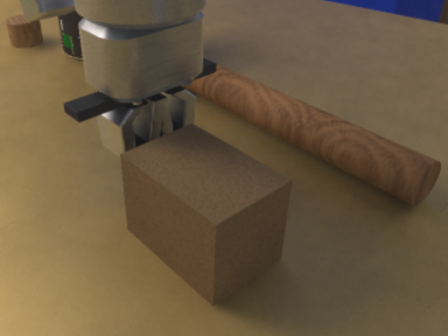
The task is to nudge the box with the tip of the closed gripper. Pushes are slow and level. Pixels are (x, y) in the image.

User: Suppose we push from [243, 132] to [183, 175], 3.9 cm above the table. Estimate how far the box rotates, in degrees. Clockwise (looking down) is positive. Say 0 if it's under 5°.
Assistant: -24
